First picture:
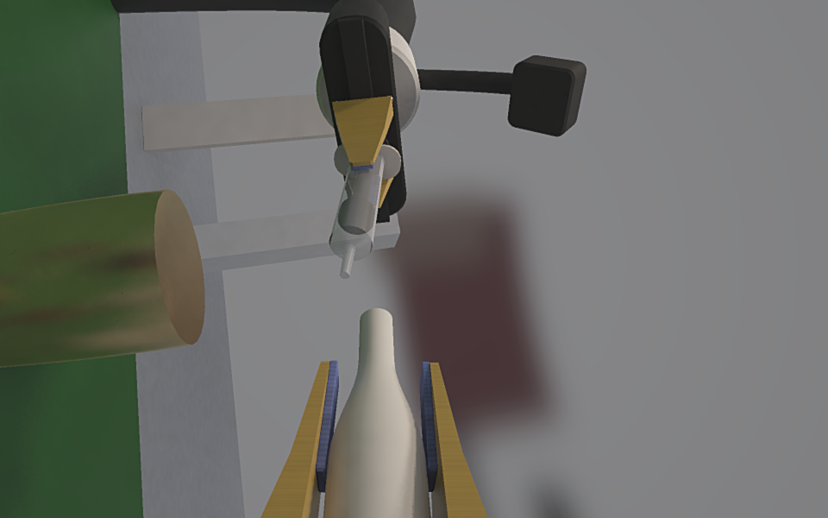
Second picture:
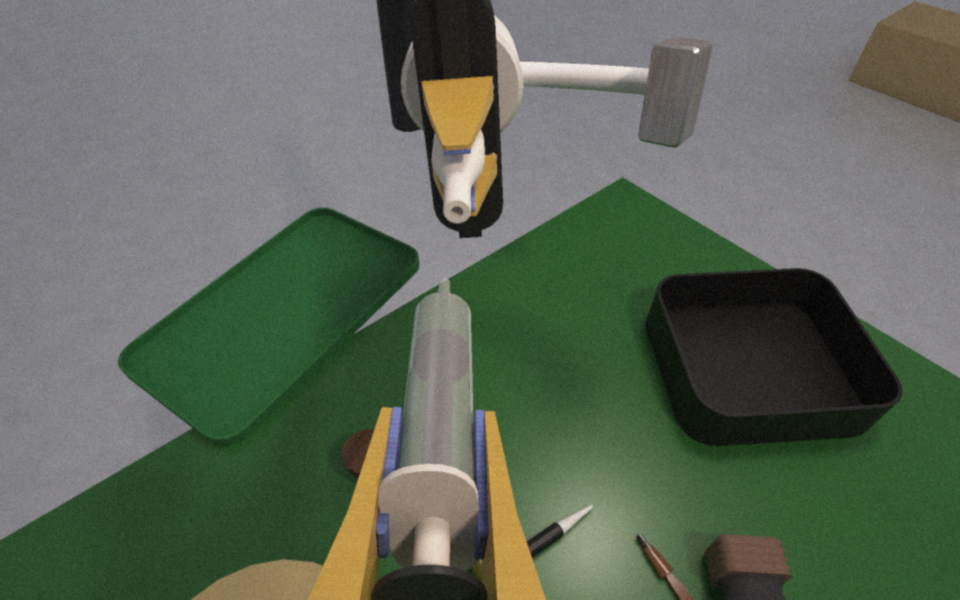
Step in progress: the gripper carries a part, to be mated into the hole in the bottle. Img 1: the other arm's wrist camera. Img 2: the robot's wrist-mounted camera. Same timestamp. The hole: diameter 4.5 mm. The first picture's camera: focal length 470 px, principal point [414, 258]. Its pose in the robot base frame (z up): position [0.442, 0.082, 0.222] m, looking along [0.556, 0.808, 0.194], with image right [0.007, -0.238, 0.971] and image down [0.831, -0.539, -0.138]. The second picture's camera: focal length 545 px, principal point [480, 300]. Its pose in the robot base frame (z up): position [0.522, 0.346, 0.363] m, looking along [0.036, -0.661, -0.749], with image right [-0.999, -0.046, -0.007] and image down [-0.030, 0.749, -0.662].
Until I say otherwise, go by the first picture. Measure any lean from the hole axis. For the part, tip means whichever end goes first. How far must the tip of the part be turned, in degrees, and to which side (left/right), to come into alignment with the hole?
5 degrees, right

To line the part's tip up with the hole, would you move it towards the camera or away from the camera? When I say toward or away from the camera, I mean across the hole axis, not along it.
towards

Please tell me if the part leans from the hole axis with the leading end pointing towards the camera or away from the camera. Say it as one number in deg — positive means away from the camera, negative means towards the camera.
1

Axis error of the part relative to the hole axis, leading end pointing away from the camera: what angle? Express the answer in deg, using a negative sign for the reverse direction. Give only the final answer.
1

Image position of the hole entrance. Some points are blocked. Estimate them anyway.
[376, 319]

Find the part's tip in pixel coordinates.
[344, 275]

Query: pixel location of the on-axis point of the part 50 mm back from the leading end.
[359, 202]

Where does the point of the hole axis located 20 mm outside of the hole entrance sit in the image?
[375, 277]

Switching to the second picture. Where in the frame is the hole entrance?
[457, 211]

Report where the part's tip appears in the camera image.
[444, 282]

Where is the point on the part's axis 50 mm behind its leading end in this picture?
[439, 384]

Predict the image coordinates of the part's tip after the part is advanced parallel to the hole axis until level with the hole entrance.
[446, 239]

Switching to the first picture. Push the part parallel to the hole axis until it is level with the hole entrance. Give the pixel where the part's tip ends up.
[340, 330]
